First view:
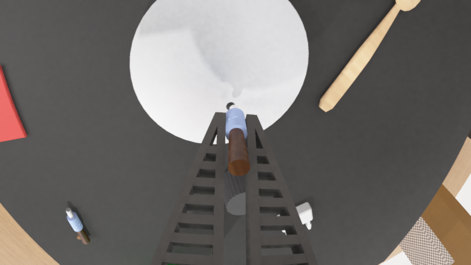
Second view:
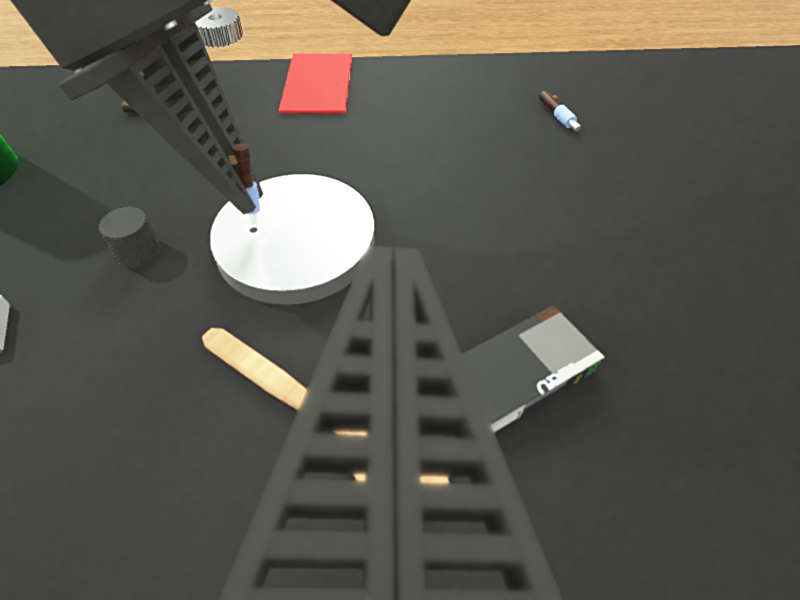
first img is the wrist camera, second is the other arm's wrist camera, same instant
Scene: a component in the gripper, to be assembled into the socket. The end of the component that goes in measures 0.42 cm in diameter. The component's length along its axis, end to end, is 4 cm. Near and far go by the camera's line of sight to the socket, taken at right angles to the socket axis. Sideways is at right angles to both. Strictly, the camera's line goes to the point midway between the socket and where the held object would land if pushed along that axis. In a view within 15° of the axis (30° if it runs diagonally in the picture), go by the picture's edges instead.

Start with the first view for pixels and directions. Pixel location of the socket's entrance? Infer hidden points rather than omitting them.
(230,106)
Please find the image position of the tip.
(234,108)
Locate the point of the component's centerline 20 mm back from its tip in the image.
(236,133)
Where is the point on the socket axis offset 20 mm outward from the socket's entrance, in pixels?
(241,129)
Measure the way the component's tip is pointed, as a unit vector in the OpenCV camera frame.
[-0.04, -0.54, 0.84]
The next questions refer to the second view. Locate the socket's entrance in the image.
(253,230)
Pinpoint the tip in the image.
(254,222)
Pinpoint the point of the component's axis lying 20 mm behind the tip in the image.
(247,186)
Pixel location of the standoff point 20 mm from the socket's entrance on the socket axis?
(244,199)
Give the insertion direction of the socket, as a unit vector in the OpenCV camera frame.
[0.00, 0.62, 0.78]
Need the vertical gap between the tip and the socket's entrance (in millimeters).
5.2 mm
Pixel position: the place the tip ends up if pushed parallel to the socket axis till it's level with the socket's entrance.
(256,230)
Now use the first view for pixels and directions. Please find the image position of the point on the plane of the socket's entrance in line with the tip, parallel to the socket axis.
(231,103)
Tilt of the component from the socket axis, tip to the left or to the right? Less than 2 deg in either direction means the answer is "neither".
Right
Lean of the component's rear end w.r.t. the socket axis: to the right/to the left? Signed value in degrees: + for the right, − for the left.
-10
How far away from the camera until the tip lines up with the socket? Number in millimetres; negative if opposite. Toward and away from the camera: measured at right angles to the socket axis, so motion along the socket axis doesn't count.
1.3
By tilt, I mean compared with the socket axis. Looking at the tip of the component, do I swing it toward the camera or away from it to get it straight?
Toward
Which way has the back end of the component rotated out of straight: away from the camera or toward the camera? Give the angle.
Toward the camera, 5°
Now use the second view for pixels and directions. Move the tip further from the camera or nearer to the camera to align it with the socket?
Further
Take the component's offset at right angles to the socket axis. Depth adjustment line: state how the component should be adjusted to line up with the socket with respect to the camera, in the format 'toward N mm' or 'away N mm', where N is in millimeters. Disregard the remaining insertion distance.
away 0.9 mm
